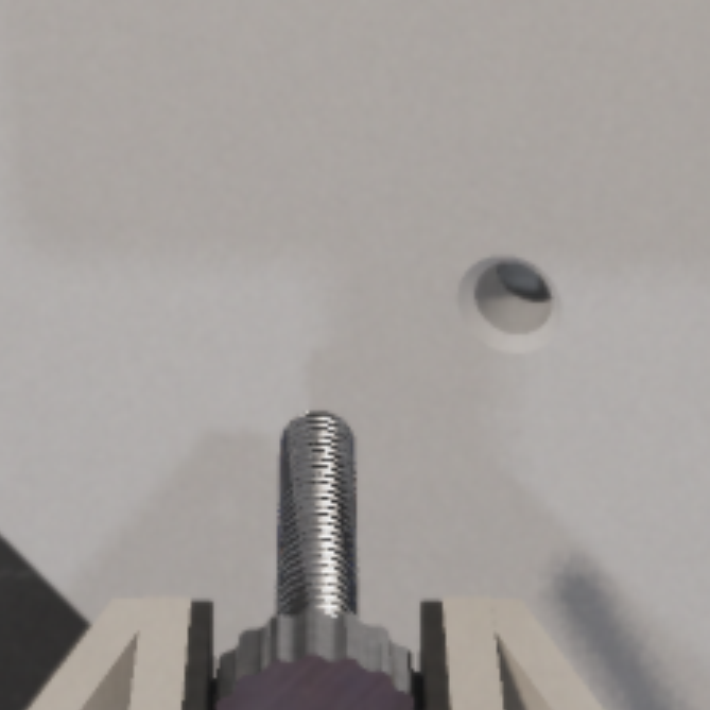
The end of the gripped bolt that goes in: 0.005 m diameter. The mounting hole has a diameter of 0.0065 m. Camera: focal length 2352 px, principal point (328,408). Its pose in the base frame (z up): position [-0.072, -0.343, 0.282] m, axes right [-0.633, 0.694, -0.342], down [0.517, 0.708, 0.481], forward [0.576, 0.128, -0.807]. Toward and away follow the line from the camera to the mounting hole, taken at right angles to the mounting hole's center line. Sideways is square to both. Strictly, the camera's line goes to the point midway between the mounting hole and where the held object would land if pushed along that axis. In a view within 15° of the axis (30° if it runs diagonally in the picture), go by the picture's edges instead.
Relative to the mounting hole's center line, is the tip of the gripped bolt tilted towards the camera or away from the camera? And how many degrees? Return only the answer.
away, 10°
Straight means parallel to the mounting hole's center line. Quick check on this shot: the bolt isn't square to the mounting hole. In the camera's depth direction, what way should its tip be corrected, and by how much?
Toward the camera, 10°
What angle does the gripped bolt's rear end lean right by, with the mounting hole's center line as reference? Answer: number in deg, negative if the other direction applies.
18
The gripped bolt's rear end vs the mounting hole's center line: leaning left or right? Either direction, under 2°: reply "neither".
right
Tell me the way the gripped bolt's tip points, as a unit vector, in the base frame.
[0.23, -0.25, -0.94]
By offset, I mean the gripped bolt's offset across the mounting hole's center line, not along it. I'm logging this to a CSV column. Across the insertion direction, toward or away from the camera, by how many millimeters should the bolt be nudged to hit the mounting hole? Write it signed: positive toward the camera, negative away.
-6.9
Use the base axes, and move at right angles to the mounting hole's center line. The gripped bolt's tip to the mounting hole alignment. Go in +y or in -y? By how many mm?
+y, 7.7 mm
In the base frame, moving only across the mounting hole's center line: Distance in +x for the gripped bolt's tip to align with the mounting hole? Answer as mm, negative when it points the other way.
5.1
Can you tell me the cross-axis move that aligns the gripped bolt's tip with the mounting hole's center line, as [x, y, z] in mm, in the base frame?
[5.1, 7.7, 0.0]
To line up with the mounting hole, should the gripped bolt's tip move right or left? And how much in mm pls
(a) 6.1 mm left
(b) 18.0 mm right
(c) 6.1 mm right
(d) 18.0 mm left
c
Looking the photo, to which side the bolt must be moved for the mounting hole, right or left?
Right
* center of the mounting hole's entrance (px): (509,304)
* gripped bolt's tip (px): (317,440)
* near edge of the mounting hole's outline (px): (529,275)
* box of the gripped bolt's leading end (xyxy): [280, 409, 354, 471]
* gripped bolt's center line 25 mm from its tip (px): (316,673)
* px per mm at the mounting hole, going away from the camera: 10.7
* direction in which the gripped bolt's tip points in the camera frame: [0.00, -0.51, 0.86]
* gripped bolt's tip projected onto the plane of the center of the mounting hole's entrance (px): (486,200)
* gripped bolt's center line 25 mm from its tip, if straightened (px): (164,657)
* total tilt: 20°
